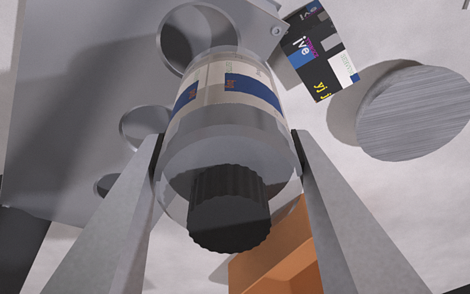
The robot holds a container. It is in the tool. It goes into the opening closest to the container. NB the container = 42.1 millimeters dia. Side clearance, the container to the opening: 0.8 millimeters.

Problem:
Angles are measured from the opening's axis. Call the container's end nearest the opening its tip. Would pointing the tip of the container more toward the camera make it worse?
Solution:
No
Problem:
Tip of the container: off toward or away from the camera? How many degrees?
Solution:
Away, 8°
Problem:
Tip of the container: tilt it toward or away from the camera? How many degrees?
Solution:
Toward, 8°
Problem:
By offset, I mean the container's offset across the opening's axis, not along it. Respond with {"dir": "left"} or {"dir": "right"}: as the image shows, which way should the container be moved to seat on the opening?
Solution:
{"dir": "left"}
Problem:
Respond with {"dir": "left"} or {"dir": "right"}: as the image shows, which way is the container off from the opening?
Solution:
{"dir": "right"}
